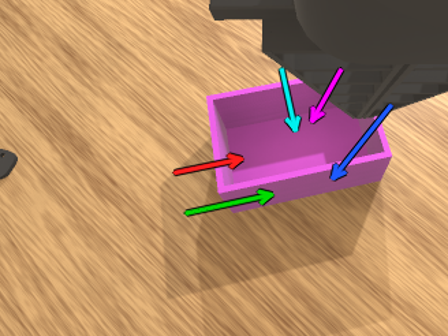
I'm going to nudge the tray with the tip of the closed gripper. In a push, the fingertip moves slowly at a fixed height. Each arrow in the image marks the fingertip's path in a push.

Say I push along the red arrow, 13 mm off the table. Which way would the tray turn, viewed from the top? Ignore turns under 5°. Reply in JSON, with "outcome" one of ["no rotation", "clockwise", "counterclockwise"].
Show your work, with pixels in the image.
The push goes from [175, 172] to [241, 159].
In the image, it goes mostly right.
The center of mass is at [297, 143].
The push's line passes through the center of mass.
Pushing right, through the center of mass, slides it with almost no turn.
Answer: {"outcome": "no rotation"}
